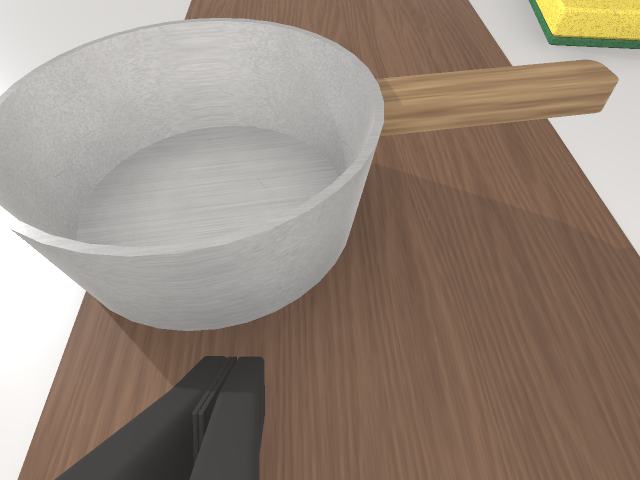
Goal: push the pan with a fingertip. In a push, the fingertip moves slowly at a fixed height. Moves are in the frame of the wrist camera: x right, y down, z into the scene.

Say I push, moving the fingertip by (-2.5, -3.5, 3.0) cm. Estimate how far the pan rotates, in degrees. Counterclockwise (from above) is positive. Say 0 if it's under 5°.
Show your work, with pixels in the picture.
The push goes from (233, 388) to (187, 276).
In the picture, it goes mostly up.
The center of mass is at (220, 174). Projected to the push's height, it's at (224, 188).
The push's line passes left of the center of mass.
Pushing up, left of the center of mass, turns it clockwise.
Answer: -11
